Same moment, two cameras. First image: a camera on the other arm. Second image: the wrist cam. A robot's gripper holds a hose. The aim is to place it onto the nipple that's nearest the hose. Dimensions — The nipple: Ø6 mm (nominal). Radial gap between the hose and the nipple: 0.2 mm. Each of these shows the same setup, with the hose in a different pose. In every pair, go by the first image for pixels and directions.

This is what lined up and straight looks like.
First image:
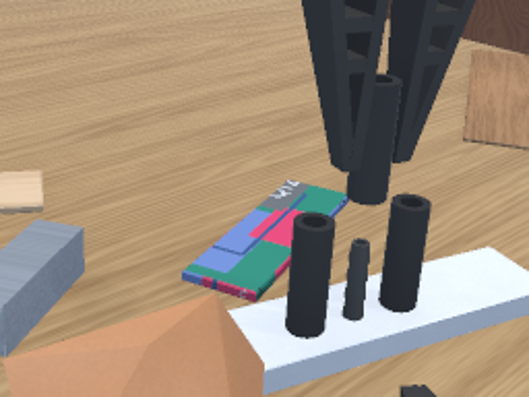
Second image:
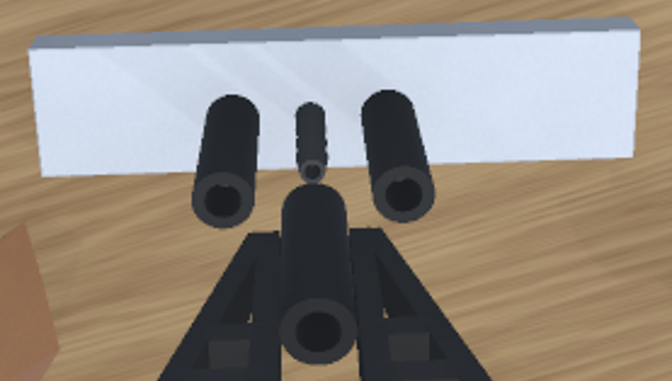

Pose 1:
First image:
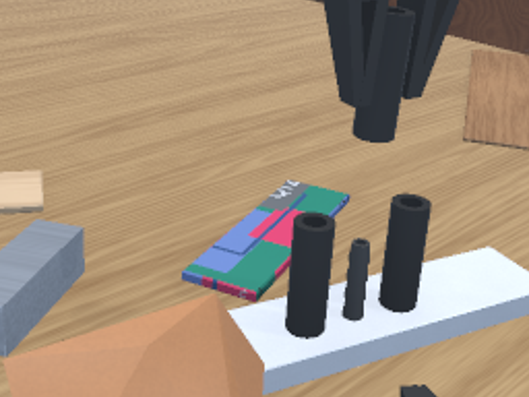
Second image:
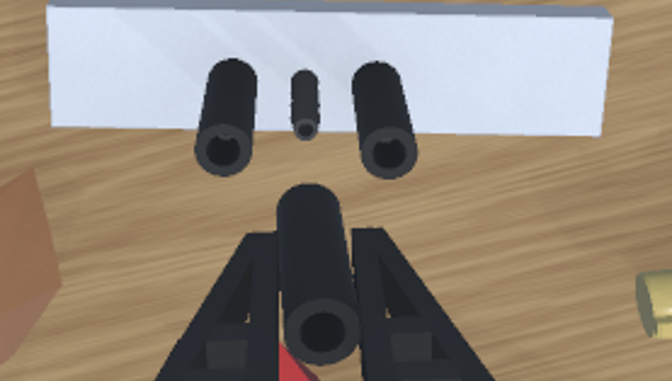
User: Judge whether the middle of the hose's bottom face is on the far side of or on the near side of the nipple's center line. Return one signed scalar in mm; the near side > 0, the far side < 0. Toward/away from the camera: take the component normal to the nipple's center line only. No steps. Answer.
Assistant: 0
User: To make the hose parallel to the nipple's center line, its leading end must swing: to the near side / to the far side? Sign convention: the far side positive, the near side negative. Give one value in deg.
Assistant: 1.6
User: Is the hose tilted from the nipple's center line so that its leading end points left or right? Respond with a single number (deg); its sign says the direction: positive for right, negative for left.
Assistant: -2.3
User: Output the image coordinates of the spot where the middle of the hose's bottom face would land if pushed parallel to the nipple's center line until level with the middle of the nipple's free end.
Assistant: (360, 242)
